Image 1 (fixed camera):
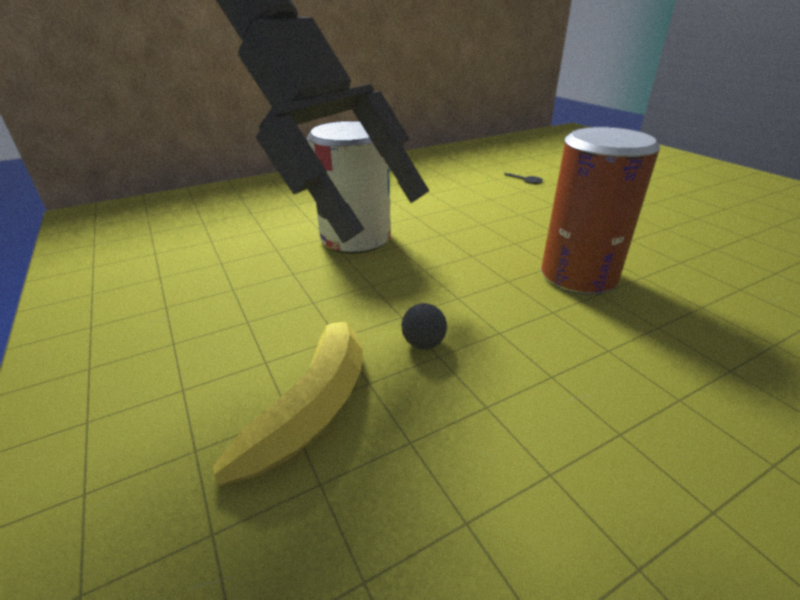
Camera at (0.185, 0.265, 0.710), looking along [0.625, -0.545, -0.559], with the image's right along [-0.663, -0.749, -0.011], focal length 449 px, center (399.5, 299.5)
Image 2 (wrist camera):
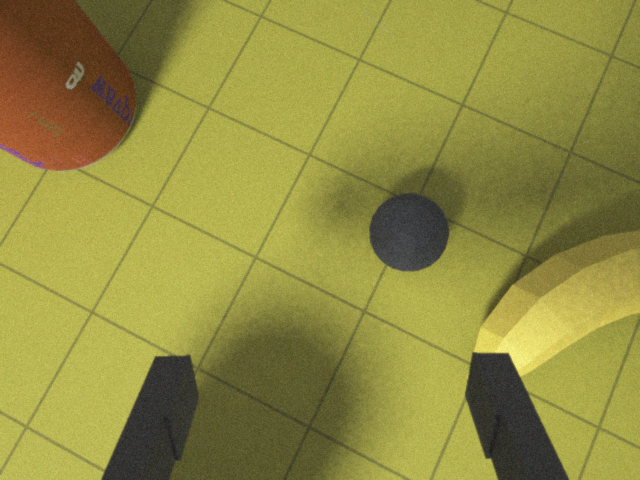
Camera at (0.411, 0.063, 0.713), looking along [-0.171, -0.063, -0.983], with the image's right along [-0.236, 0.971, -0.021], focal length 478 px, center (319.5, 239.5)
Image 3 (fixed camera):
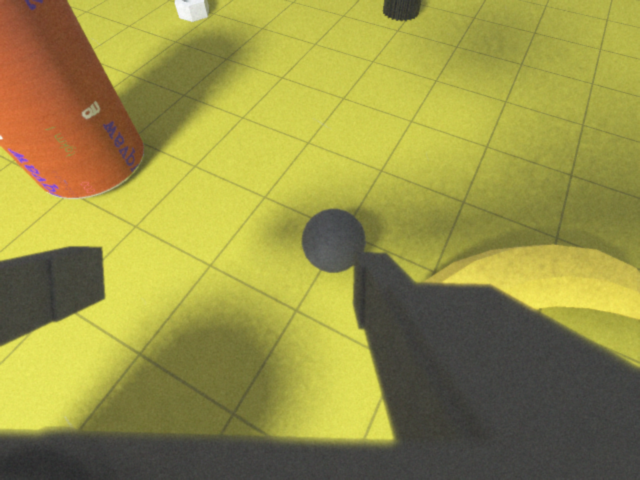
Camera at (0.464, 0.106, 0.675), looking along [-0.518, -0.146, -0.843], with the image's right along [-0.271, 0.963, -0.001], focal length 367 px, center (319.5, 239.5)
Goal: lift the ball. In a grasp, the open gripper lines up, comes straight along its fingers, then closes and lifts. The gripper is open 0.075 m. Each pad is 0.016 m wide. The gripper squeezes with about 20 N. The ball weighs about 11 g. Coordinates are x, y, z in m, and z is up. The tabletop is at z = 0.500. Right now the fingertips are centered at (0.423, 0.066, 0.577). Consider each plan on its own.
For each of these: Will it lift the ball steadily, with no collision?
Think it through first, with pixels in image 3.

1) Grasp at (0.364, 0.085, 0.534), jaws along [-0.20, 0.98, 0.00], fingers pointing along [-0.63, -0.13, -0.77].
Open fingertips: (257, 213) and (414, 223)
Their height above the table: 0.034 m
Way in: clear.
The fingers overlap it by 0.003 m from their tips.
They meet a corner or a slope.
That's too steep for friction to hold.
Answer: No.

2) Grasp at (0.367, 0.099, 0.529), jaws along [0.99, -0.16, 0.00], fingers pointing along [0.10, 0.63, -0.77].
Open fingertips: (329, 303) and (387, 182)
Their height above the table: 0.029 m
Way in: clear.
The fingers overlap it by 0.011 m from their tips.
They meet a corner or a slope.
That's too steep for friction to hold.
Answer: No.

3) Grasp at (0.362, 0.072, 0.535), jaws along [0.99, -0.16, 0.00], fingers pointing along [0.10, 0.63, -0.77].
Open fingertips: (271, 270) and (339, 156)
Their height above the table: 0.035 m
Way in: clear.
Between the pads: nothing. They close 0.007 m short of it.
Answer: No.

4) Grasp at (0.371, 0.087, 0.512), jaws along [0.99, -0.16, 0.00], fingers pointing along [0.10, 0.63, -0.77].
Open fingertips: (300, 317) and (359, 202)
Their height above the table: 0.012 m
Way in: clear.
The fingers overlap it by 0.021 m from their tips.
Width at the pads: 0.032 m
Once gripped, the pads press on it head-on.
Weight: about 11 g
Center of mass: (333, 240)
The pads can hold that.
Answer: Yes.

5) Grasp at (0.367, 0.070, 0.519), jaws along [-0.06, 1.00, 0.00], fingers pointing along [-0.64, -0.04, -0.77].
Open fingertips: (233, 221) and (376, 247)
Their height above the table: 0.019 m
Way in: clear.
The fingers overlap it by 0.014 m from their tips.
Width at the pads: 0.031 m
Once gripped, the pads press on it about 15° from head-on.
Weight: about 11 g
Center of mass: (333, 240)
The pads can hold that.
Answer: Yes.

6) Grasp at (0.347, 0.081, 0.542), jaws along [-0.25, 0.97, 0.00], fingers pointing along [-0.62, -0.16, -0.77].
Open fingertips: (258, 177) and (414, 180)
Their height above the table: 0.042 m
Way in: clear.
Between the pads: nothing. They close 0.009 m to the side of it.
Answer: No.

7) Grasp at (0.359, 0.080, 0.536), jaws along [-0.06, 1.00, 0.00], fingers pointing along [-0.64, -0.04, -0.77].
Open fingertips: (252, 192) and (405, 218)
Their height above the table: 0.036 m
Way in: clear.
The fingers overlap it by 0.002 m from their tips.
They meet a corner or a slope.
That's too steep for friction to hold.
Answer: No.
